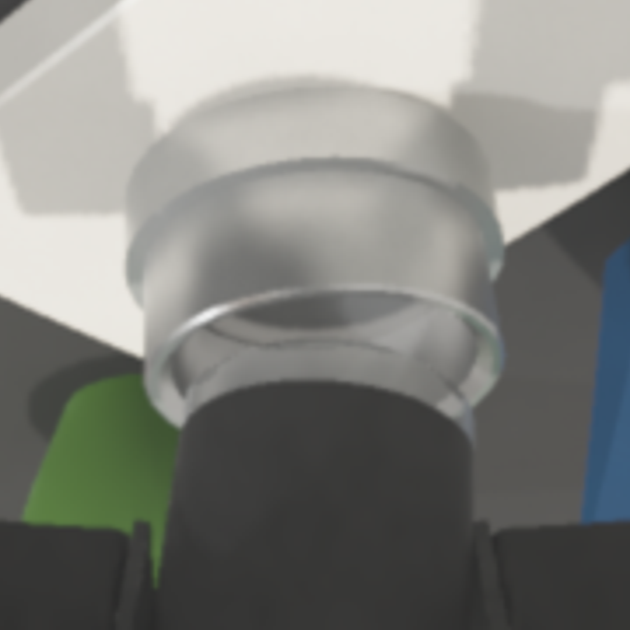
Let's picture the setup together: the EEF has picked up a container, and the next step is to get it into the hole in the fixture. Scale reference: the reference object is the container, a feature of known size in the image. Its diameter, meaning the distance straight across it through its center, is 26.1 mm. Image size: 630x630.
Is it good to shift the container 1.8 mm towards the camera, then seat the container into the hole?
Not yet. That move goes the wrong way. Swing the container's back end 8° right and 4° away from the camera, pivoting on its leading end. Shift the container 1.8 mm away from the camera. Then guide it straight in.
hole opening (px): [326, 381]
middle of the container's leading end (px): [330, 402]
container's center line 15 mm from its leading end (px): [318, 542]
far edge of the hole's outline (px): [332, 446]
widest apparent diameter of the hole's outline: 308 px
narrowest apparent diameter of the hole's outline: 143 px
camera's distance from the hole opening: 14.6 cm
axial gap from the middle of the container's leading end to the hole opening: 3.4 mm
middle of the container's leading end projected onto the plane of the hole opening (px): [327, 371]
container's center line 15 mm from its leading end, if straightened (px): [344, 546]
